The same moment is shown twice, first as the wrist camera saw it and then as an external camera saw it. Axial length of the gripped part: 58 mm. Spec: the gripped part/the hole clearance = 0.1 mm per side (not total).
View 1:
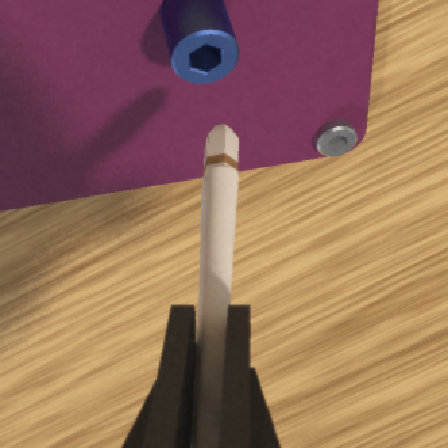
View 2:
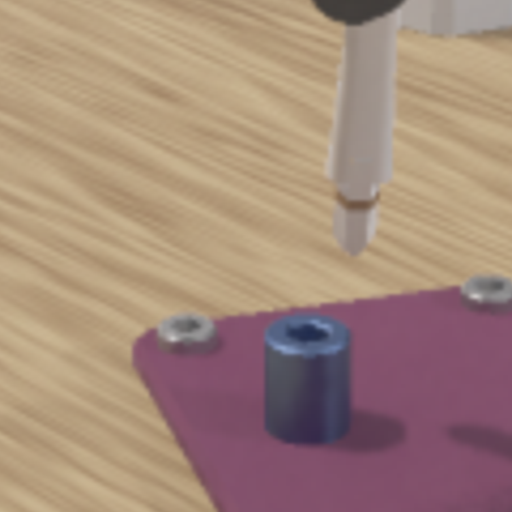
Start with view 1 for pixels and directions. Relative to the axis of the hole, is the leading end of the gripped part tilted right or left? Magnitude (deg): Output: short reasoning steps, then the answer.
Leading end at [222, 130]
30 mm back along its center line: [212, 340]
If it were straight, that would be at [281, 336]
The difference has a component of 66.5 px left
At about 10.16 px/mm, that's 66.5 / 10.16 = 6.5 mm
Its rear end leans asin(6.5 / 30) = 13° that way, so its leading end points right
=> Right, 13 deg

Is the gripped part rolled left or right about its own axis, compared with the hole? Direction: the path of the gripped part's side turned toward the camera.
Right

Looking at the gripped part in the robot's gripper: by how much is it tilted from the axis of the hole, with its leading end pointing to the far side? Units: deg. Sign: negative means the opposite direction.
+3

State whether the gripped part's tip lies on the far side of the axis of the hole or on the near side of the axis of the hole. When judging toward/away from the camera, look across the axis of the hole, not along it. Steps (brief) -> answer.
View 1: leading end at [222, 130], hole at [206, 59]
View 2: leading end at [352, 249], hole at [307, 331]
Let g be the gap along the axis, d the offset away from view 1's camera, and s the offset to the right in view 1
s ≈ -0.5 mm
In view 1 it looks 8.7 mm out along the axis: 0.65 g + 0.76 d = 8.7
In view 2 it looks 4.3 mm across the axis (right is positive): 0.88 d - 0.47 s = 4.3
Solving: g = 8.0 mm, d = 4.6 mm
=> Far side
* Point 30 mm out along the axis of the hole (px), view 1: [260, 245]
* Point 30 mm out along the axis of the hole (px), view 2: [310, 44]
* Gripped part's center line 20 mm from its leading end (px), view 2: [366, 80]
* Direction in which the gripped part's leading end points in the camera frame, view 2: [-0.03, 0.84, 0.55]
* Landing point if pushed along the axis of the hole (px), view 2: [351, 324]
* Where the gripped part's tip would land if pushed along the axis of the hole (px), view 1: [210, 86]

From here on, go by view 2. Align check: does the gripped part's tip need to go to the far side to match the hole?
No

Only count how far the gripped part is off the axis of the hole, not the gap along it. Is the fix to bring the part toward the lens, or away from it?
Toward the lens, 1.7 mm.

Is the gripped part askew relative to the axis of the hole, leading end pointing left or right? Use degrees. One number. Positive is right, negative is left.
-3

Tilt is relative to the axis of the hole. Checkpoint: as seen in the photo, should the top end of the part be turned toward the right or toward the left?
left
